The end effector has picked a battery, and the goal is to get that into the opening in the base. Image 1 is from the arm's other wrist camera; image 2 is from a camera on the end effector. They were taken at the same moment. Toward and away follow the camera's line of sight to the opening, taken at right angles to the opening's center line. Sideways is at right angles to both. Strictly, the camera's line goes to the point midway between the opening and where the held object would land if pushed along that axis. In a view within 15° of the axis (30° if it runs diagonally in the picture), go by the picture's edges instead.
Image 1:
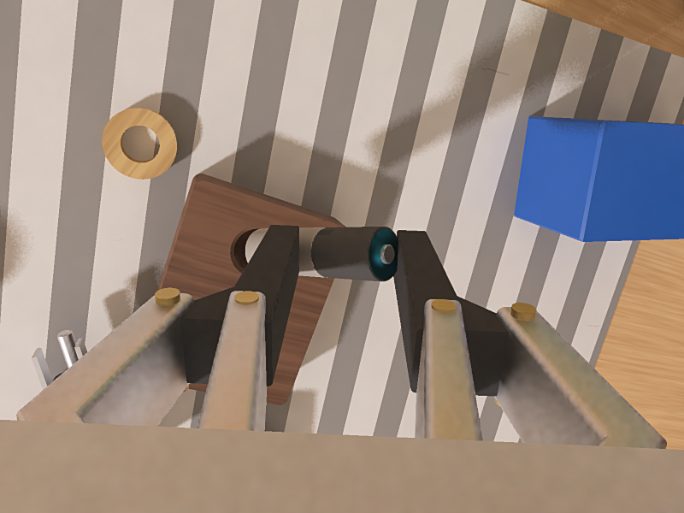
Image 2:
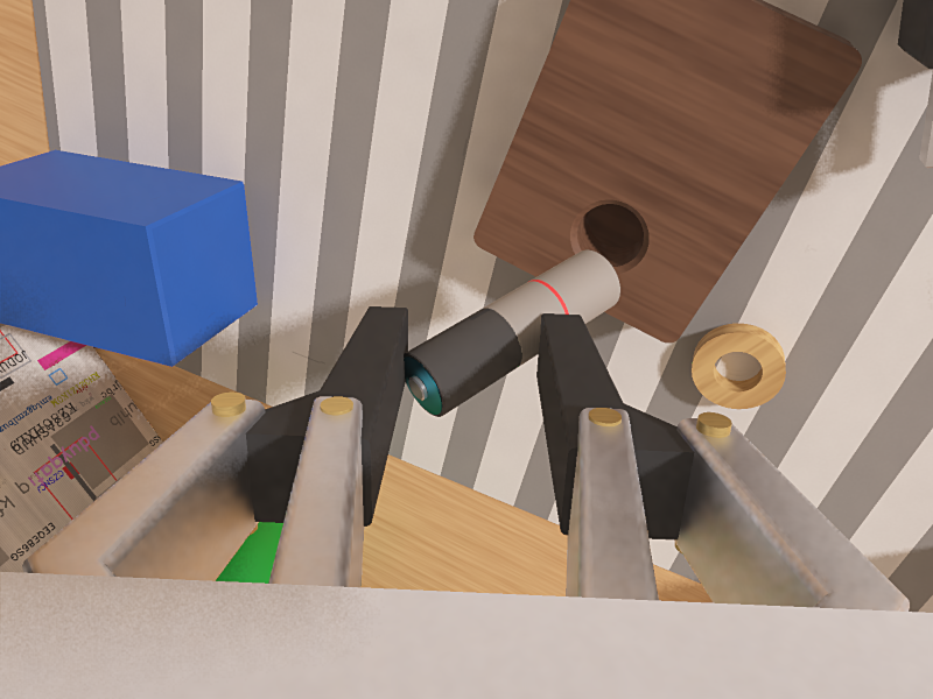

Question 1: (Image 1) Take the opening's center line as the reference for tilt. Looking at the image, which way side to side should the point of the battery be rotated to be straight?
Right
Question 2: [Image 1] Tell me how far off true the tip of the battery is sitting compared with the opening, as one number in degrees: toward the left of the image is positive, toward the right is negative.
33°
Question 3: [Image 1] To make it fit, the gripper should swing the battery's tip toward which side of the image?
Right
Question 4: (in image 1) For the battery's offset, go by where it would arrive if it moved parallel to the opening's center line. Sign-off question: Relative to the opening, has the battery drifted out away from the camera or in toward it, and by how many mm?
In toward the camera, 4 mm
